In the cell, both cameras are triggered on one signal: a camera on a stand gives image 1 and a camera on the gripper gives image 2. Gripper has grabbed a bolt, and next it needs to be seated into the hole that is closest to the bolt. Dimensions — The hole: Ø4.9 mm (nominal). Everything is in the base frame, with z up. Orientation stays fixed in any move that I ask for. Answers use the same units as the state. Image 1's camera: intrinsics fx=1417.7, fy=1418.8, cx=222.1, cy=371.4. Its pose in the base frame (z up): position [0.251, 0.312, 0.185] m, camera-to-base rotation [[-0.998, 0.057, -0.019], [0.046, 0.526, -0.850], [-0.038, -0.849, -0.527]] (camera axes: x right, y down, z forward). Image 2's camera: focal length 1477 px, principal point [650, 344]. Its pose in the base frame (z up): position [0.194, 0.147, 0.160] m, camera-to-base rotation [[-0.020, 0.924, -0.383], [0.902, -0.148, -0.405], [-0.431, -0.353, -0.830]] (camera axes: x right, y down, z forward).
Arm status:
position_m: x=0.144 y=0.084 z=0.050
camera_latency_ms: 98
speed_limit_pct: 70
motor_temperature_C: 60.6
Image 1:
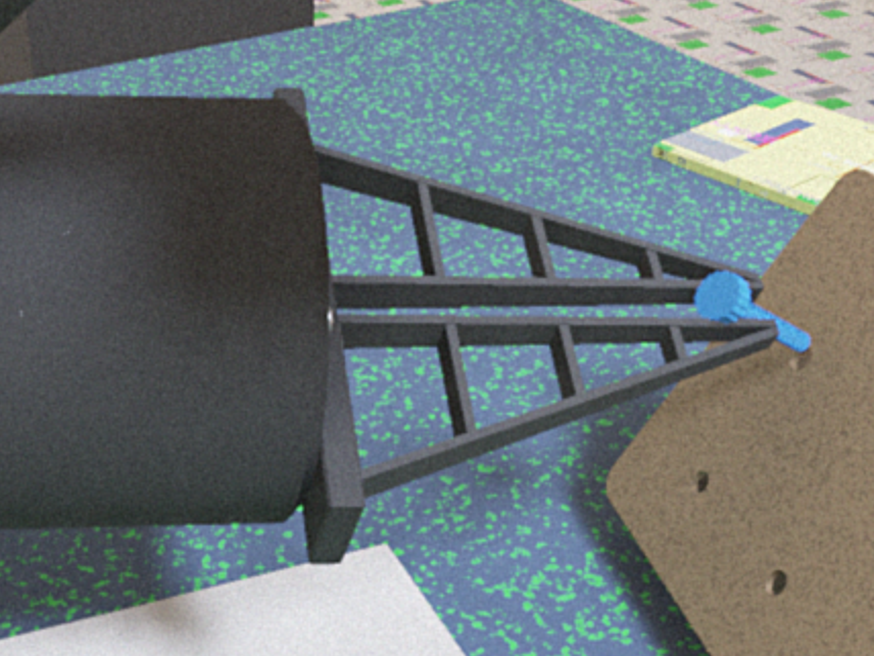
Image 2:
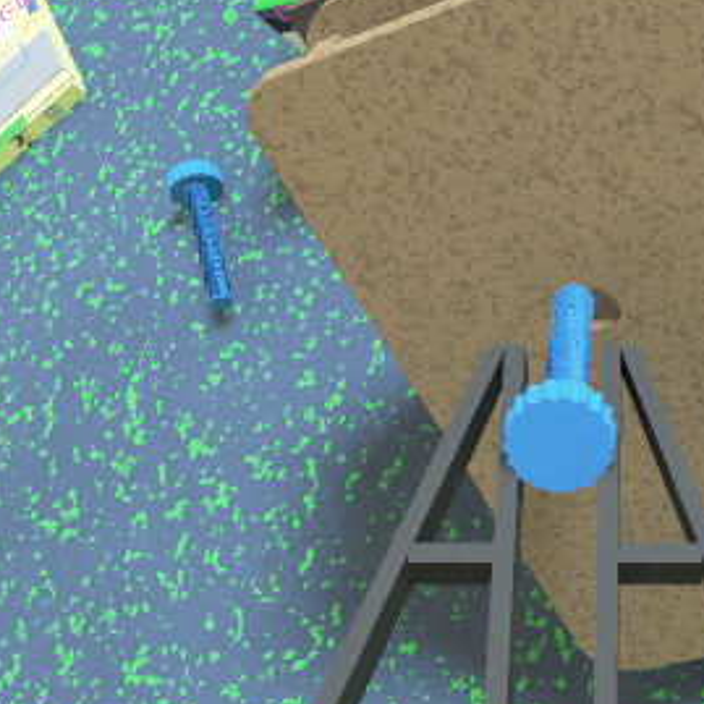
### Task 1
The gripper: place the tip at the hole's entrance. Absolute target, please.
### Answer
x=0.144 y=0.085 z=0.047
